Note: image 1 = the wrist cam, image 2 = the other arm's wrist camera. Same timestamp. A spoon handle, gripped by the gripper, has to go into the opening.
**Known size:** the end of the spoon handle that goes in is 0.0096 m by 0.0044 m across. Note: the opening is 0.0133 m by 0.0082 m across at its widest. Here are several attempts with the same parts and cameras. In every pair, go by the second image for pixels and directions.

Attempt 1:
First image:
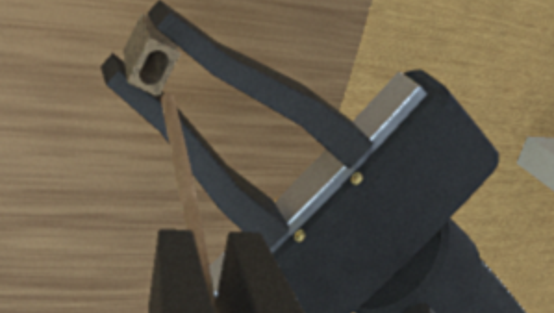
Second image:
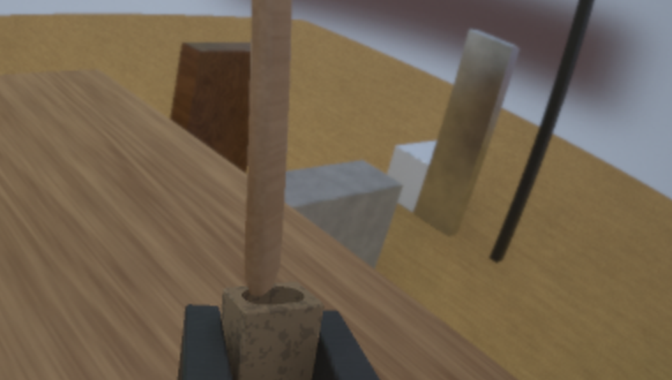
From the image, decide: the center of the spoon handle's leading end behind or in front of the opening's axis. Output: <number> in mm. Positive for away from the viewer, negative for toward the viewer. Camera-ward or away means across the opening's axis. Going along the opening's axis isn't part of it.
-11.0
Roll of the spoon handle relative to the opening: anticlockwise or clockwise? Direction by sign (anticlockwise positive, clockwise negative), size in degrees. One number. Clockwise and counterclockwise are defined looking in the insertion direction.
+39
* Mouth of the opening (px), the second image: (273, 295)
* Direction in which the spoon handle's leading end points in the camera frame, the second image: [0.00, 0.95, 0.30]

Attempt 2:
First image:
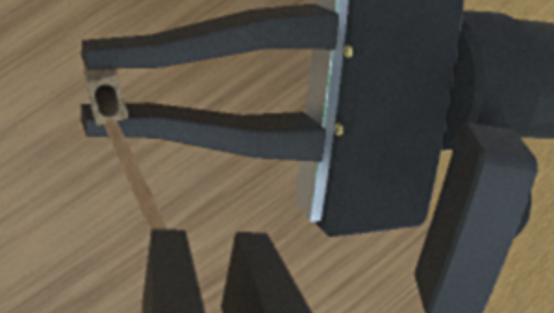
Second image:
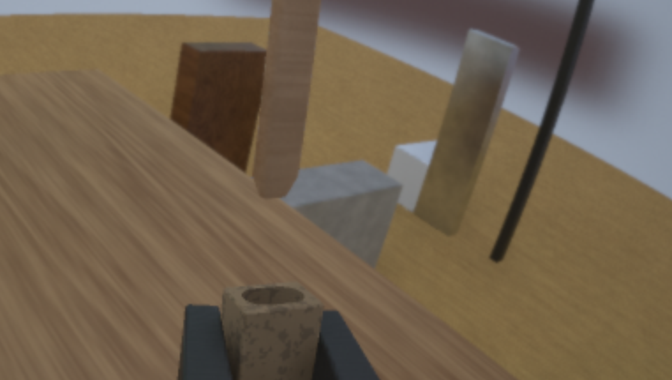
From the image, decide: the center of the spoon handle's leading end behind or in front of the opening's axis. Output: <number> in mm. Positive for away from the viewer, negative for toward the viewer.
-1.1
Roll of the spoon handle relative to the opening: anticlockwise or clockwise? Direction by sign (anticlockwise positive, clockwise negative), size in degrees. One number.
+8
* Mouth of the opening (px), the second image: (273, 295)
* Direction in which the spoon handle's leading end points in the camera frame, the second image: [-0.08, 0.93, 0.36]

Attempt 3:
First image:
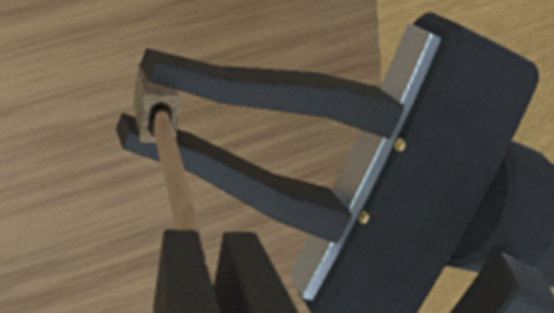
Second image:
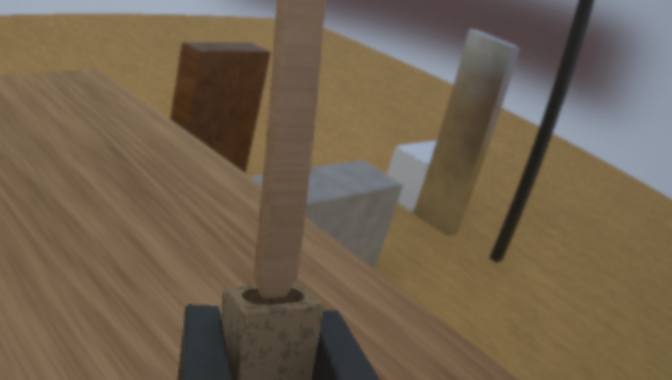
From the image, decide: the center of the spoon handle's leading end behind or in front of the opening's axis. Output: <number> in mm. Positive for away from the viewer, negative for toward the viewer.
0.0
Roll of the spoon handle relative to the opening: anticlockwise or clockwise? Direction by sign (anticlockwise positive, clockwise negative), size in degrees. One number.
0
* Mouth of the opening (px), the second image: (273, 295)
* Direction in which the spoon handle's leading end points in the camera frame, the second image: [-0.06, 0.96, 0.27]

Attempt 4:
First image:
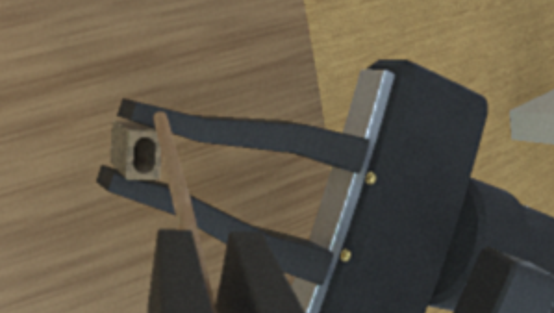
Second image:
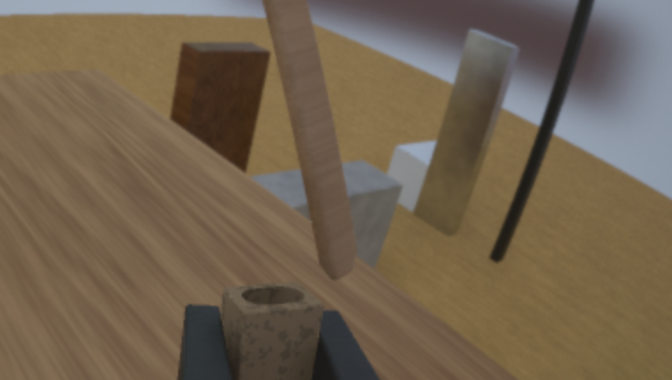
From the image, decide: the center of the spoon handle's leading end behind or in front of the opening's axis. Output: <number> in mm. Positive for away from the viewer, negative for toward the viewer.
+3.5
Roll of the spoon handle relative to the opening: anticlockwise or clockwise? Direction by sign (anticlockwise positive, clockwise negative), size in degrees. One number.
+17
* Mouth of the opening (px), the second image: (273, 295)
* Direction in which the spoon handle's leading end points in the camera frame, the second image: [0.25, 0.94, 0.25]

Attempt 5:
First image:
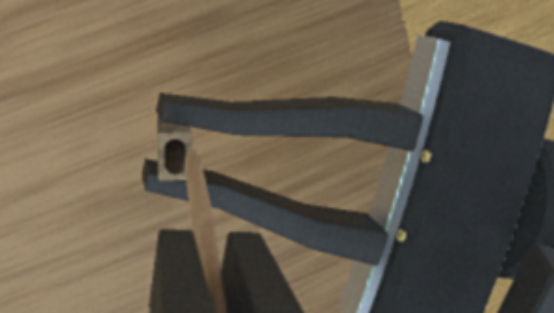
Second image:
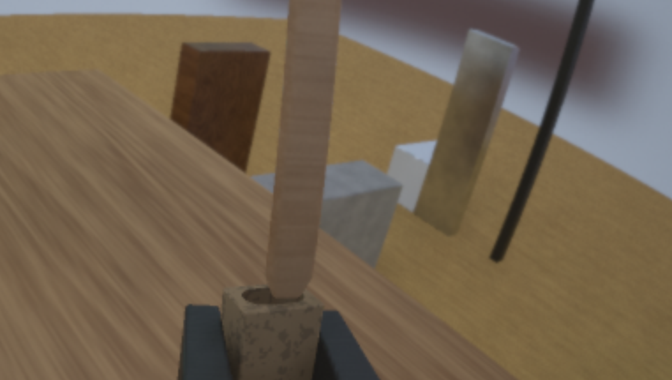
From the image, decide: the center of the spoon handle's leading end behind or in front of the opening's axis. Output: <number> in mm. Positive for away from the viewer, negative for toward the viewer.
-4.8
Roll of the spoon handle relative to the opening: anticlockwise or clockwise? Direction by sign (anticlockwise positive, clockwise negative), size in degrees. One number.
-8
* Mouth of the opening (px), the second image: (273, 295)
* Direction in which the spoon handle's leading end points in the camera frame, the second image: [-0.06, 0.96, 0.27]

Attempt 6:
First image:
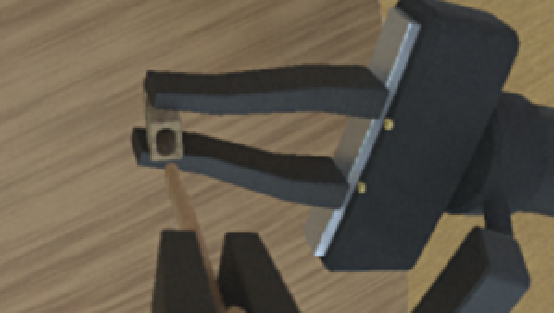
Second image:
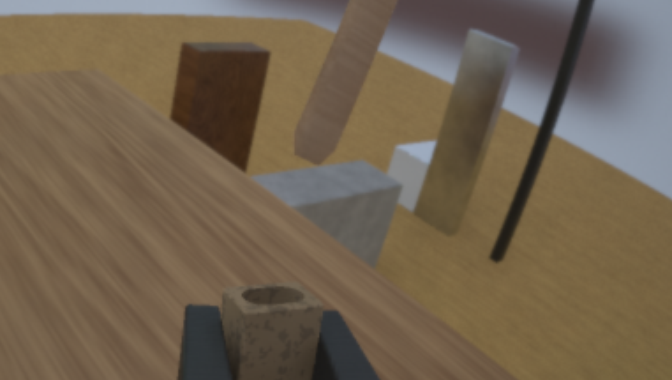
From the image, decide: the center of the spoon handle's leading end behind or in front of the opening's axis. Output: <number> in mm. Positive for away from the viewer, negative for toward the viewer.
+3.5
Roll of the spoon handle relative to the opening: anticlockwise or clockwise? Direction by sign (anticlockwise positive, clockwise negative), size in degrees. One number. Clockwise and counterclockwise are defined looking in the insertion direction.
+1
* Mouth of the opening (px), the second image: (273, 295)
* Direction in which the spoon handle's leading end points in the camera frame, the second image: [-0.39, 0.91, 0.13]
